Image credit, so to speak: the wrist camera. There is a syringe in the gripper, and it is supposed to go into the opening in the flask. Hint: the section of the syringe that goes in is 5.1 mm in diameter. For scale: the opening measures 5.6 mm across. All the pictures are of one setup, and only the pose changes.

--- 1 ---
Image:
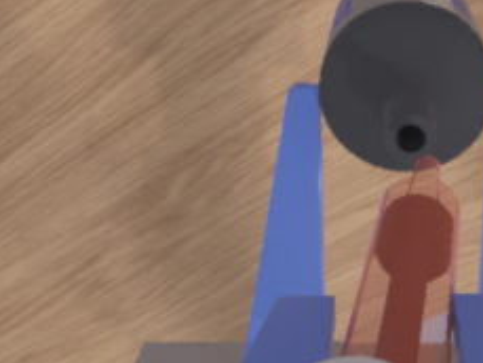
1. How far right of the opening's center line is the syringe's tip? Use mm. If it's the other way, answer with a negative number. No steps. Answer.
+2.5
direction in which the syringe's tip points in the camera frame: [0.12, -0.31, 0.94]
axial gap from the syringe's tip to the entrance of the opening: 11.2 mm

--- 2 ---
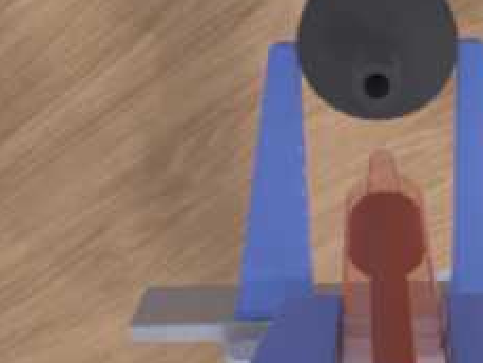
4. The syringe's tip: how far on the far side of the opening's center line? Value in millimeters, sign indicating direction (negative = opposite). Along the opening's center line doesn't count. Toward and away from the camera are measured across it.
+1.8
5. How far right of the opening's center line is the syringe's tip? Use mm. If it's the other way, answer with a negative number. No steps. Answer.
+1.0
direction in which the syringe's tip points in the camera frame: [-0.04, -0.34, 0.94]
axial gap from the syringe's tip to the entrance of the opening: 27.9 mm

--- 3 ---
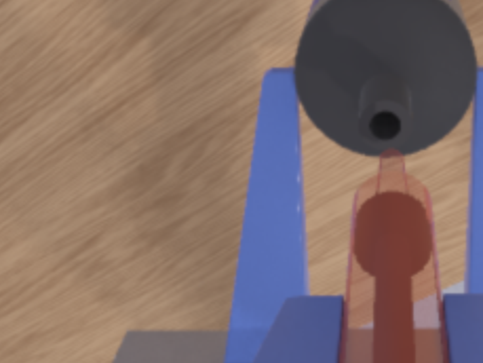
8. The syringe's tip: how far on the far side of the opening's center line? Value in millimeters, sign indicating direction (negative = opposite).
+3.0
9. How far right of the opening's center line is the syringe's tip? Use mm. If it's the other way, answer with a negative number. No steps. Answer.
+1.1
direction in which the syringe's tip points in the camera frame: [0.00, -0.34, 0.94]
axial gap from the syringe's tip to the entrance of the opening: 7.0 mm

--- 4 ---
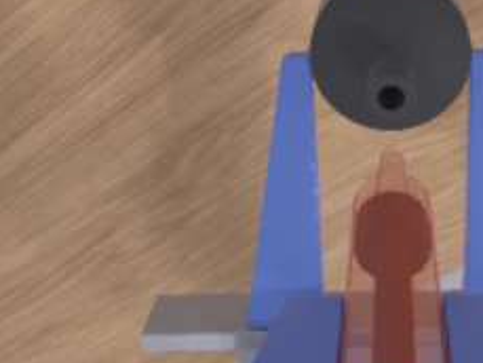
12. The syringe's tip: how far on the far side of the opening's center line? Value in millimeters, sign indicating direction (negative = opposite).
0.0
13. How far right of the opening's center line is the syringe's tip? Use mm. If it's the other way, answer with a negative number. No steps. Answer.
0.0
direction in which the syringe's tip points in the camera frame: [0.00, -0.34, 0.94]
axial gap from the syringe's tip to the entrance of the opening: 26.7 mm

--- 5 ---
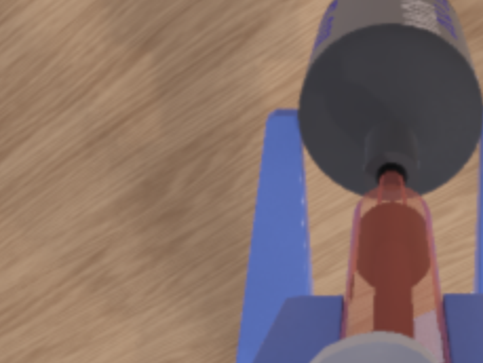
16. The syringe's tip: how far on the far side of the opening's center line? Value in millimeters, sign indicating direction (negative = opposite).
0.0
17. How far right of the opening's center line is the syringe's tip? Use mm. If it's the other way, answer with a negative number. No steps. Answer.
0.0
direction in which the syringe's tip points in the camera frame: [0.00, -0.23, 0.97]
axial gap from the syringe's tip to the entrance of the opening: 2.2 mm

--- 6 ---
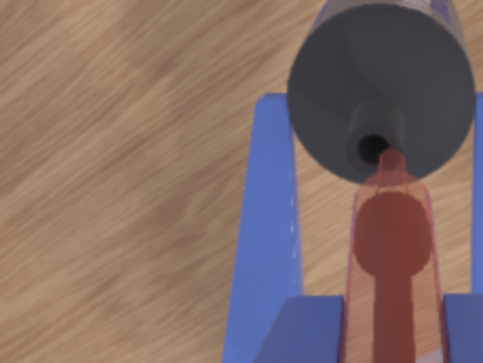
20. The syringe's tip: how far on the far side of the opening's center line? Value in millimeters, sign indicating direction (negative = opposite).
+1.3
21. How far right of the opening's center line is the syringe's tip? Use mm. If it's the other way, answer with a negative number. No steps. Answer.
+3.2
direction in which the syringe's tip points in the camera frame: [0.00, -0.34, 0.94]
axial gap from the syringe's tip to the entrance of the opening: 0.3 mm

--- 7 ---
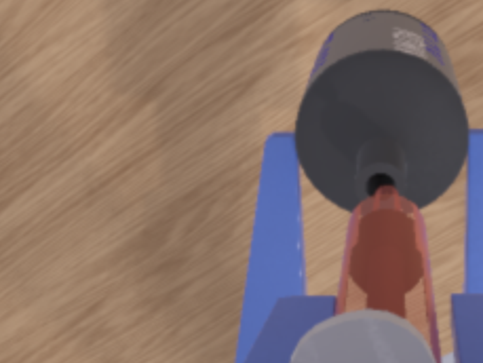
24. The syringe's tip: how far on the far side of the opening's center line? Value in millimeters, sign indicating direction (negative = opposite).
-3.0
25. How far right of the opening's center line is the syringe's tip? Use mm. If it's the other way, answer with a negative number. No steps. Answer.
+1.1
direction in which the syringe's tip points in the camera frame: [0.00, -0.16, 0.99]
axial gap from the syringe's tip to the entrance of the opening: 10.6 mm

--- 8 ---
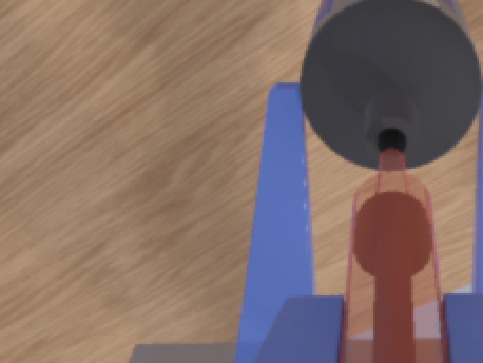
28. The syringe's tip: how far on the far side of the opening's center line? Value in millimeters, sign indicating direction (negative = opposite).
0.0
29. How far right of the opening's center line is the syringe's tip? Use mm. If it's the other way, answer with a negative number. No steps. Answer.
0.0
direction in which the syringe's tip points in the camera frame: [0.00, -0.34, 0.94]
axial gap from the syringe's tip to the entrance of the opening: 6.6 mm
